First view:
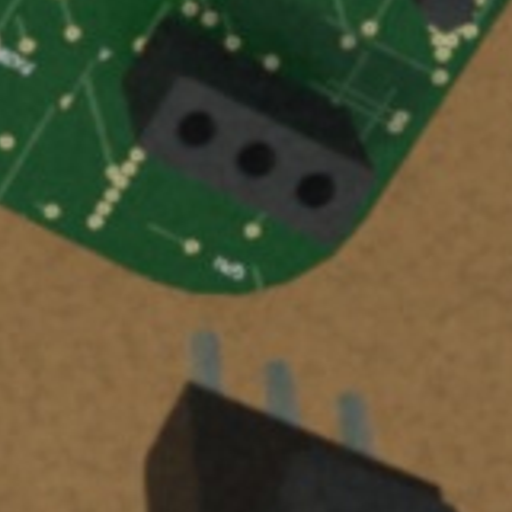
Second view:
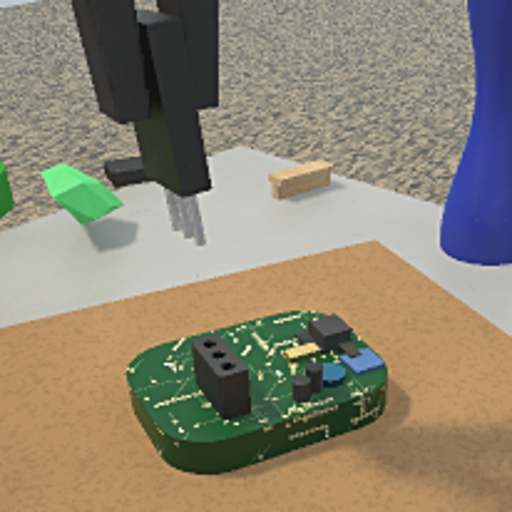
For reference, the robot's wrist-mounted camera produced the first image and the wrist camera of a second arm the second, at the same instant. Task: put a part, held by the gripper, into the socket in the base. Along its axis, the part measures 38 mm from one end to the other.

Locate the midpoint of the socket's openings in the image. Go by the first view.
(257,162)

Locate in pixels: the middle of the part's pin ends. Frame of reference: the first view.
(277,373)

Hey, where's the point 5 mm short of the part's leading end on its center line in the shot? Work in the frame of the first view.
(283,418)

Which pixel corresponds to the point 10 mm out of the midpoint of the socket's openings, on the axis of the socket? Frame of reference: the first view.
(280,225)

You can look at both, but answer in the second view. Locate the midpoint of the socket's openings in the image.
(218,354)

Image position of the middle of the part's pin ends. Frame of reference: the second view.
(189,236)

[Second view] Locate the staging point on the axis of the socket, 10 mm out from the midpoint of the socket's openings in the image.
(214,312)

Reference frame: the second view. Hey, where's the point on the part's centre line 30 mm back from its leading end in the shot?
(153,68)

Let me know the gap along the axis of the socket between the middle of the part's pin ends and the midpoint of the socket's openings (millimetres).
26.6 mm

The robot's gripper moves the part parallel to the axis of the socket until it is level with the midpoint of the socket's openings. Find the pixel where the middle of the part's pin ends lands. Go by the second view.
(202,354)

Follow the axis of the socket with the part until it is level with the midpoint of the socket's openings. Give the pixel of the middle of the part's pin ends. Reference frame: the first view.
(217,184)

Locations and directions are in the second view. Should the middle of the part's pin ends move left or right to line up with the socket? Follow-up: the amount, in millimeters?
Right, 3.3 mm

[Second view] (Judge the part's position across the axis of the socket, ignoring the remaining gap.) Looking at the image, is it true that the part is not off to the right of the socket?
Yes

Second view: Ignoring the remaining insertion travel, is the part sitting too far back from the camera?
Yes.

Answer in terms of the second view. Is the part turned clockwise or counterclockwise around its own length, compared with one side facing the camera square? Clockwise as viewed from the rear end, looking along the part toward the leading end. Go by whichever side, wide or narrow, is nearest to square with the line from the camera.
Counterclockwise

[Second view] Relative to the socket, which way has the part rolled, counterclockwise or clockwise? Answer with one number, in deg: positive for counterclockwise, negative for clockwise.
5

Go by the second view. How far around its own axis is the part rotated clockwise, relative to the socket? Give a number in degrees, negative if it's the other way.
-5

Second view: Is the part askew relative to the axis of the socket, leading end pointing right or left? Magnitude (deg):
Right, 5°

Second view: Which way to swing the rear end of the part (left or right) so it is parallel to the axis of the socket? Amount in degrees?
Right, 5°

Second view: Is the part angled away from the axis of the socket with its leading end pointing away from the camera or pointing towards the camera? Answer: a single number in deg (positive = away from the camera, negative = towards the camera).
-2

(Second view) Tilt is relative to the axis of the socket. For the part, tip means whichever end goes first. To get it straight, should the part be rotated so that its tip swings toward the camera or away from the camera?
Away from the camera
